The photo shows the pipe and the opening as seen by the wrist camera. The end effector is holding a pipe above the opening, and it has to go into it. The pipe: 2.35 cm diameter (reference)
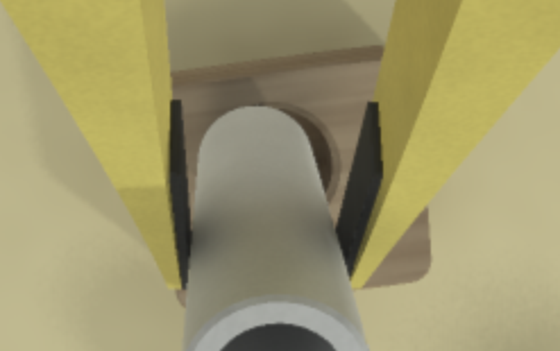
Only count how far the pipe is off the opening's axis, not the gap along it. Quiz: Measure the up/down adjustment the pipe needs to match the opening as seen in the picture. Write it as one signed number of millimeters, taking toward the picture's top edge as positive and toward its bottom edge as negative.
-3.0 mm

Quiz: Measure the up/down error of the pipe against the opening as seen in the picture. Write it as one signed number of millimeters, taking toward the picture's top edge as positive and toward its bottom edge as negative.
+3.0 mm

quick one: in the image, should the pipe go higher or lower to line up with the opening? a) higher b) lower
b

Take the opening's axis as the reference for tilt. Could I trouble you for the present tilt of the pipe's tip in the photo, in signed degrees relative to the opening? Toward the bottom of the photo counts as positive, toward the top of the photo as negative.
-3.3°

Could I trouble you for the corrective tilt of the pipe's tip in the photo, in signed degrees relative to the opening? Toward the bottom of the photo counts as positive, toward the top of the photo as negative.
+3.3°

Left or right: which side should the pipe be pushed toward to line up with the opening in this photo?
right

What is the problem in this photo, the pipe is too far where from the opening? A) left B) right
A

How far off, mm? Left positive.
4.1 mm

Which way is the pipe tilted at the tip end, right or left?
Right
